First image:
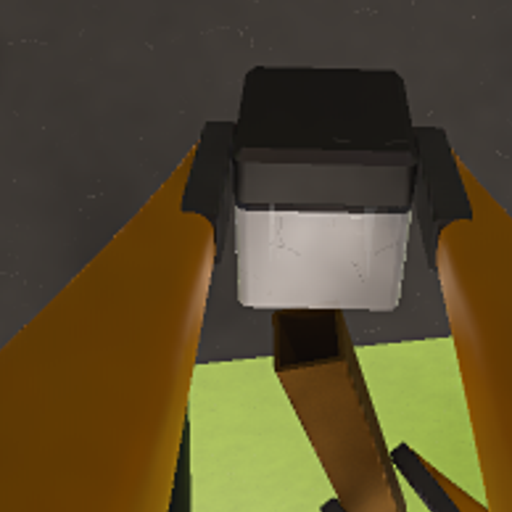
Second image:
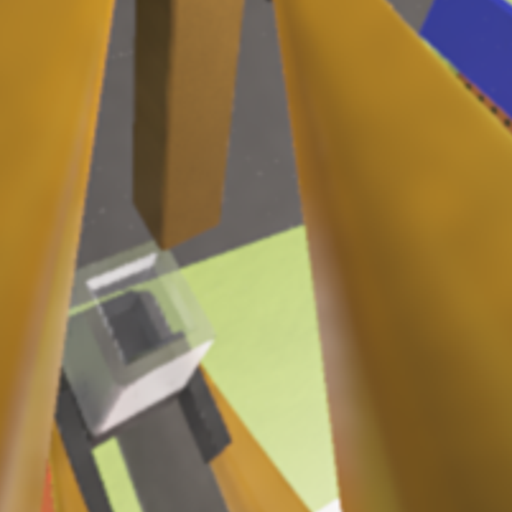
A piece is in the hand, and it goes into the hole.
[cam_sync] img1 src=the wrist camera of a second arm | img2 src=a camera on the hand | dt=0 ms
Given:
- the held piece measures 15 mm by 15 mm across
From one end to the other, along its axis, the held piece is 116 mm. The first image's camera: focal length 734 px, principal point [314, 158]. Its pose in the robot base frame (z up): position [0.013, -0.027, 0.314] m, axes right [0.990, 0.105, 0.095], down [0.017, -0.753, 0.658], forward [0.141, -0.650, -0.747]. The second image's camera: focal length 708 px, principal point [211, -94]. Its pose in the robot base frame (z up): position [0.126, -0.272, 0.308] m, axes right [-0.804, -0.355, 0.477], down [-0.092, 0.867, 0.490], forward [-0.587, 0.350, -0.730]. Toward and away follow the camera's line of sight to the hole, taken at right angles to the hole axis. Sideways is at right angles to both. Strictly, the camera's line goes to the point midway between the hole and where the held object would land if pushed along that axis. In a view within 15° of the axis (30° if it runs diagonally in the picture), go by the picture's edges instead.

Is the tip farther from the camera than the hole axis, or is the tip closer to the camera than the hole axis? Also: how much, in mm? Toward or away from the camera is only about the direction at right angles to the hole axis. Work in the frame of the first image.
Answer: 4.8 mm farther

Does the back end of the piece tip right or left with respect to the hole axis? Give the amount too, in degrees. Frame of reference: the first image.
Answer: 13° right

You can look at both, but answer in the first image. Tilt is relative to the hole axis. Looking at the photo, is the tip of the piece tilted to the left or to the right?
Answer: To the left.

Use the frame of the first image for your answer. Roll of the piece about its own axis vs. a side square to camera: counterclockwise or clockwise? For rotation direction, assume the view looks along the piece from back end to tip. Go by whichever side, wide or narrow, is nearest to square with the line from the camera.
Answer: counterclockwise

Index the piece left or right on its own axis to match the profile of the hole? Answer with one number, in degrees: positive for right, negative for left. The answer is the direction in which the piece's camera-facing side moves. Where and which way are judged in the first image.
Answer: -3

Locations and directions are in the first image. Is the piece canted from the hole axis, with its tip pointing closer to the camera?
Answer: yes

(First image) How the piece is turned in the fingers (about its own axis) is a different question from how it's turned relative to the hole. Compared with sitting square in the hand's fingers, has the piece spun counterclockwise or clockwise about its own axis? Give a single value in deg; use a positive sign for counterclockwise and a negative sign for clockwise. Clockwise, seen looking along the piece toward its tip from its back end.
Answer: +30
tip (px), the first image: [307, 335]
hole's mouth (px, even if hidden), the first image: [318, 252]
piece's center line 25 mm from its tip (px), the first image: [330, 391]
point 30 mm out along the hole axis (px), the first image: [314, 358]
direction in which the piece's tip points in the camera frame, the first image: [-0.21, -0.70, -0.69]
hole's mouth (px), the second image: [142, 305]
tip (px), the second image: [175, 210]
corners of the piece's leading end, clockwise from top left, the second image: [130, 199], [188, 173], [222, 223], [161, 253]
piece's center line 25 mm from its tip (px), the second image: [180, 130]
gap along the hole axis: 28.3 mm
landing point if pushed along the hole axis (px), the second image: [137, 284]
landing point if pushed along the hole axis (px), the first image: [311, 234]

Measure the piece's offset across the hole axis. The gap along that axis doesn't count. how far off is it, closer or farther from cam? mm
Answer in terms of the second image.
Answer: farther, 3.9 mm

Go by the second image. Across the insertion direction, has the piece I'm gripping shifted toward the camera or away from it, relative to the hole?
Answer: It has shifted away from the camera.
